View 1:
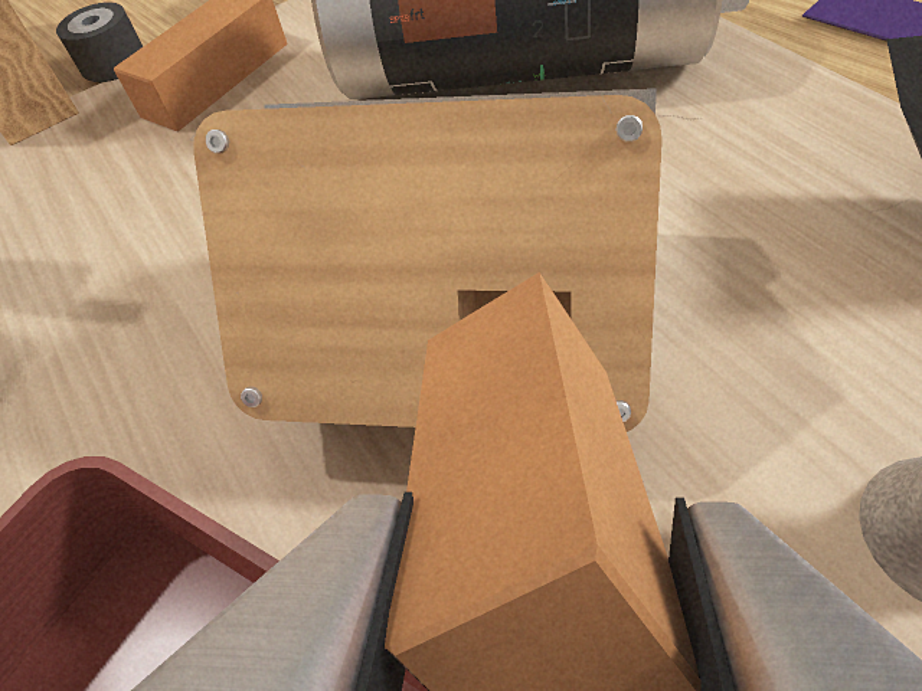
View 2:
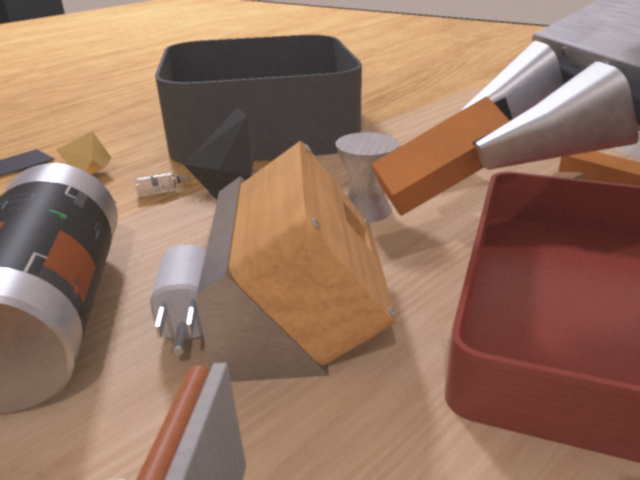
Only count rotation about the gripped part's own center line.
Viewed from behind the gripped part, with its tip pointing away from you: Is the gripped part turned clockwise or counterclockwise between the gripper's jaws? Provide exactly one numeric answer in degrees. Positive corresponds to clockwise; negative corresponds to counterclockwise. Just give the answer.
-31

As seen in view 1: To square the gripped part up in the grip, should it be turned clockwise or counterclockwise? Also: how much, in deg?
31° clockwise
